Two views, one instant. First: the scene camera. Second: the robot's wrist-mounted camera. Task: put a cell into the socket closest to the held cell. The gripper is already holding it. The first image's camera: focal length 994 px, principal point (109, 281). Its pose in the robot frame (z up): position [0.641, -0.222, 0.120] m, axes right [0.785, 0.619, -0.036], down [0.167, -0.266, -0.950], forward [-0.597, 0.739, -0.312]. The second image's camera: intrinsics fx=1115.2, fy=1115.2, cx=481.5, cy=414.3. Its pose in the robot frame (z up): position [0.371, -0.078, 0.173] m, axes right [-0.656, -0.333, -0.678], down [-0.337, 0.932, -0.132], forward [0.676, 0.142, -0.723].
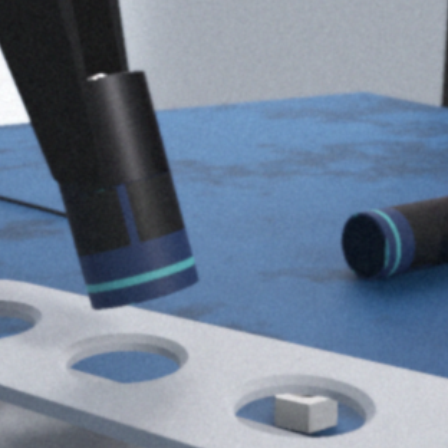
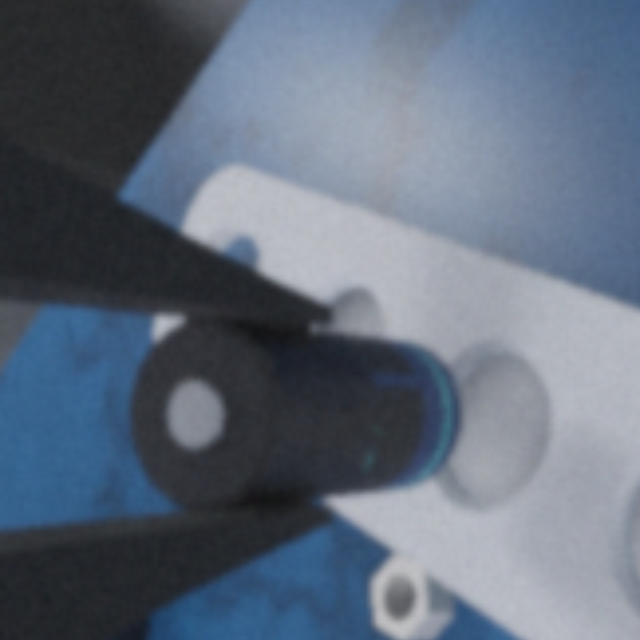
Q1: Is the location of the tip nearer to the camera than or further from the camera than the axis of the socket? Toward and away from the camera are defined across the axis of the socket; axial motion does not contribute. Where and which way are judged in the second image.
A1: further

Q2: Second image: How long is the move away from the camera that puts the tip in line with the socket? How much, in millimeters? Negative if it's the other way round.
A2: -5.9
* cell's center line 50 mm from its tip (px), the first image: (89, 85)

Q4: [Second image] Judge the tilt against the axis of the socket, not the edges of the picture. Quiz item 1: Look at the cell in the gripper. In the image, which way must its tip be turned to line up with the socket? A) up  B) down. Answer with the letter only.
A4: B
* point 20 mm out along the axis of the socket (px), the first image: (120, 277)

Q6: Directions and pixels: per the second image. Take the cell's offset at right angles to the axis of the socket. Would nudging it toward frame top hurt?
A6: No
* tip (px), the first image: (145, 295)
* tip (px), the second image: (396, 414)
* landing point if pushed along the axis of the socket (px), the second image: (461, 426)

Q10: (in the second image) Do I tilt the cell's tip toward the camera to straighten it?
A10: Yes.

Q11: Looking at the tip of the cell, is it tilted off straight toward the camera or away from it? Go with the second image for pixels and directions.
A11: Away
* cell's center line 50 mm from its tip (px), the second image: (200, 414)
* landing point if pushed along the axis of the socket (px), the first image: (147, 358)
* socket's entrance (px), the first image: (123, 356)
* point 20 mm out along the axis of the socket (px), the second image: (404, 410)
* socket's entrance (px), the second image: (485, 425)

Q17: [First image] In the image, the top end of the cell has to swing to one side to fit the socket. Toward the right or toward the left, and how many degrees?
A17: Toward the right, 13.3°

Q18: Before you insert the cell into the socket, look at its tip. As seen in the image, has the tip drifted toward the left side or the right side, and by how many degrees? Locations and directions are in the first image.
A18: The right side, 13.3 degrees

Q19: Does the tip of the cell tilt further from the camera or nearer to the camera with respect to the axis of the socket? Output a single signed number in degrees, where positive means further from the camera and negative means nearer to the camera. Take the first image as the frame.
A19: -12.2

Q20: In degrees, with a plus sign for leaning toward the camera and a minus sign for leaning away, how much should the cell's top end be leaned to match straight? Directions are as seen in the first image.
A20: +12.2°
